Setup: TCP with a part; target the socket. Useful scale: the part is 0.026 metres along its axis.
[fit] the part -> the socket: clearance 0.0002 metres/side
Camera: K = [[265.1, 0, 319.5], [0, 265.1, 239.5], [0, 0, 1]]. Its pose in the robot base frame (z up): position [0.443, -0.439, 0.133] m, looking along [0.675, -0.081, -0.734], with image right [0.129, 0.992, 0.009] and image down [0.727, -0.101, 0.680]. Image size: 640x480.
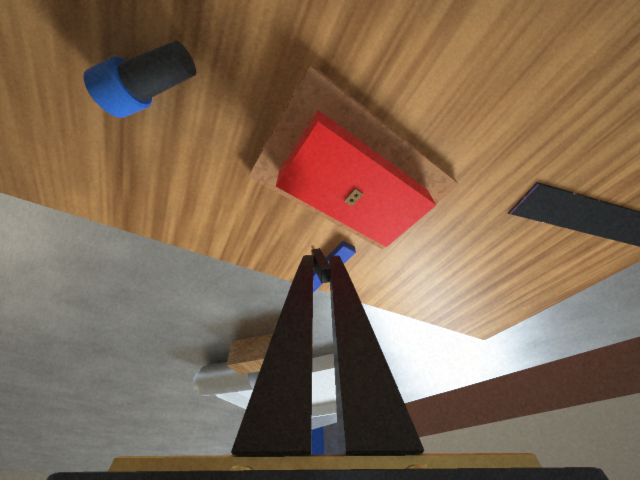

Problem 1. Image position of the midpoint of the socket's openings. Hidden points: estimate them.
(353, 198)
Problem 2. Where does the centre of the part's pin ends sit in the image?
(312, 249)
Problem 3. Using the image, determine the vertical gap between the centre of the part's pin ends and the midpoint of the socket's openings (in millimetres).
8.8 mm
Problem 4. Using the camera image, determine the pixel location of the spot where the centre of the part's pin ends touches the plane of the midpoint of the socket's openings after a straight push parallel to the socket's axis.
(312, 238)
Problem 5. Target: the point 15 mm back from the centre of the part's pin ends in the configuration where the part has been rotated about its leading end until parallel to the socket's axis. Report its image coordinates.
(312, 270)
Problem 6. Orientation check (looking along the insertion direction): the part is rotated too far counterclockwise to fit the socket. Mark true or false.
True
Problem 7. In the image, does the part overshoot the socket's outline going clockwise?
No.
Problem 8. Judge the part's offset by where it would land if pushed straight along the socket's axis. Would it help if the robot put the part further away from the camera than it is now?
No
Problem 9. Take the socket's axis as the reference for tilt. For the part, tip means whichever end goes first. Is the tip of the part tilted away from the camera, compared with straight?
Yes
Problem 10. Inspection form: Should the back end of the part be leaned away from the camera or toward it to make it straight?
The back end should be leaned 14.7° away from the camera.
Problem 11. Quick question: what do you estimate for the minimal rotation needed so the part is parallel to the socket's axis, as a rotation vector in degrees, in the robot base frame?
[17, 13, 0]
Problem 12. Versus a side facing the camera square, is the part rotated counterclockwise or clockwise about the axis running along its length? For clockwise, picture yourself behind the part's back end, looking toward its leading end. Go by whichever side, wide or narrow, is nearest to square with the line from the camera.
Clockwise
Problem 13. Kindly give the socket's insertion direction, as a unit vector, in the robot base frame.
[0.00, 0.00, -1.00]
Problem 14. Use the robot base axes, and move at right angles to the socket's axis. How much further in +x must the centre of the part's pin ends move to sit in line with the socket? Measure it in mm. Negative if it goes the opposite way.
-23.5
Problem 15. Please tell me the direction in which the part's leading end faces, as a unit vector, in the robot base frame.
[0.23, -0.29, -0.93]
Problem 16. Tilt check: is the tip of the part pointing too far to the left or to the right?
left
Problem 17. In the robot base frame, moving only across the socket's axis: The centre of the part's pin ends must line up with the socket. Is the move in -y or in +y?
+y
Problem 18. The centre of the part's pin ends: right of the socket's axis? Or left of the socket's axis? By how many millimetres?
Left, 22.7 mm
